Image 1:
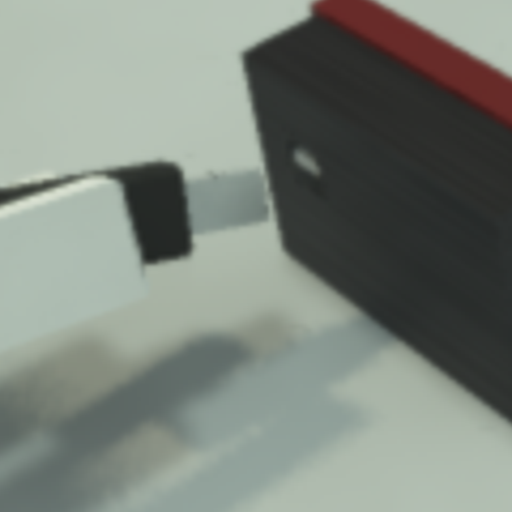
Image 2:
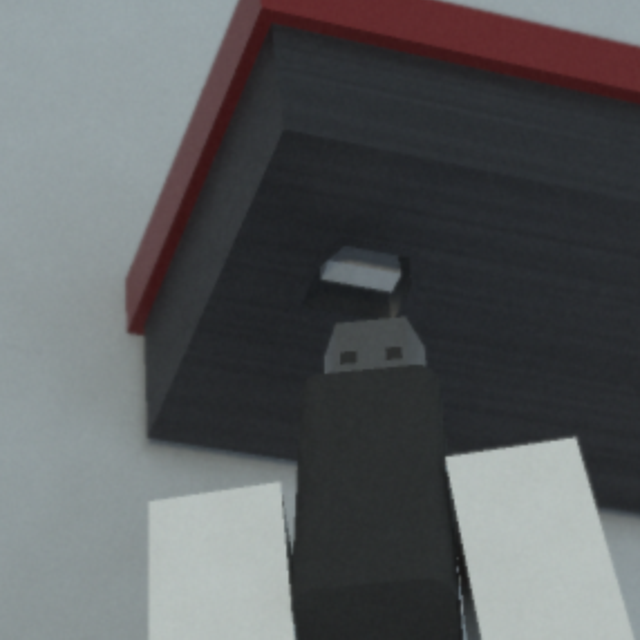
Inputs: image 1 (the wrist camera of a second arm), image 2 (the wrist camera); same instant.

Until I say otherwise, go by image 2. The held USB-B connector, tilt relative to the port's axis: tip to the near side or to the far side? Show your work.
If it were straight, the held USB-B connector would be seen about 48° from end-on
It's seen about 31° from end-on
Its tail end leans 48 - 31 = 17° to the near side, so its tip points to the far side
Final answer: Far side

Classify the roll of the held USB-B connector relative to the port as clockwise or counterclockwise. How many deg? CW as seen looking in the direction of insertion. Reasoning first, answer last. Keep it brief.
Across its tip, its midline runs from [325, 363] to [425, 353]
Matched to the port, that would run from [328, 344] to [422, 372]
So it's rolled about 26° counterclockwise
Final answer: 26° counterclockwise

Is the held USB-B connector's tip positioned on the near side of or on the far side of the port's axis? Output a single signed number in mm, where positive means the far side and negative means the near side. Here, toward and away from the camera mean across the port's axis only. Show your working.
Image 2: tip at [375, 358], port at [362, 283]
Image 1: tip at [256, 193], port at [303, 166]
Let g be the gap along the axis, d the offset away from image 2's camera, and s the offset to the right in image 2
s ≈ 0.2 mm
In image 2 it looks 6.1 mm out along the axis: 0.72 g + 0.69 d = 6.1
In image 1 it looks 0.0 mm across the axis (down is positive): 0.97 d + 0.23 s = 0.0
Solving: g = 8.5 mm, d = 0.0 mm
Final answer: 0.0

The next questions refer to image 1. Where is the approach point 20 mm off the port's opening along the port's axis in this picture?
[189, 232]

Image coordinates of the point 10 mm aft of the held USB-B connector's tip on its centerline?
[190, 205]

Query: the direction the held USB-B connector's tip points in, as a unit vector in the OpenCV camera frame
[0.84, -0.17, 0.51]

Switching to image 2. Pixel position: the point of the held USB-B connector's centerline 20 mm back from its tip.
[378, 504]

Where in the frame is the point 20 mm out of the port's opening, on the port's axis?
[390, 473]

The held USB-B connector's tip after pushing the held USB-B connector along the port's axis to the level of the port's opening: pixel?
[363, 282]

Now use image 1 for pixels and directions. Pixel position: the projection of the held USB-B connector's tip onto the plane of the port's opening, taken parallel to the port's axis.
[304, 166]
